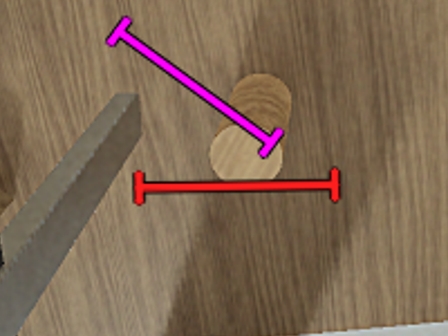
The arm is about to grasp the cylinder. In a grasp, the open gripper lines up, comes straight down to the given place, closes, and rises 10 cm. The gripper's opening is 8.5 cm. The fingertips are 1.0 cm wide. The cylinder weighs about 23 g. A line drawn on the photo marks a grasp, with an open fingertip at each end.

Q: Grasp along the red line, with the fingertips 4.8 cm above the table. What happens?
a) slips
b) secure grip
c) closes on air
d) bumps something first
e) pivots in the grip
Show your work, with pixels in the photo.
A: Open fingertips: (139, 187) and (335, 184)
Way in: clear.
The fingers overlap it by 0.2 cm from their tips.
They meet a corner or a slope.
That's too steep for friction to hold.
Answer: a
